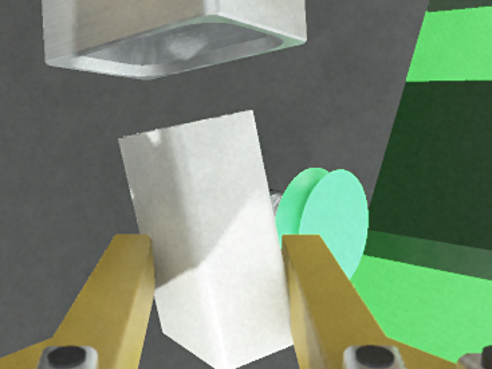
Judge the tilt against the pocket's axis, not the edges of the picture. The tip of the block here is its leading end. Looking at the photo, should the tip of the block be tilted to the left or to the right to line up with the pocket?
To the right.
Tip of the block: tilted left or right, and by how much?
Left by 9°
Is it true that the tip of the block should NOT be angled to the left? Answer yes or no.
yes
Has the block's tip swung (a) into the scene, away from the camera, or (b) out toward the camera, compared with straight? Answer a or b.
b
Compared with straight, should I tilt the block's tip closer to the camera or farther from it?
Farther from the camera.
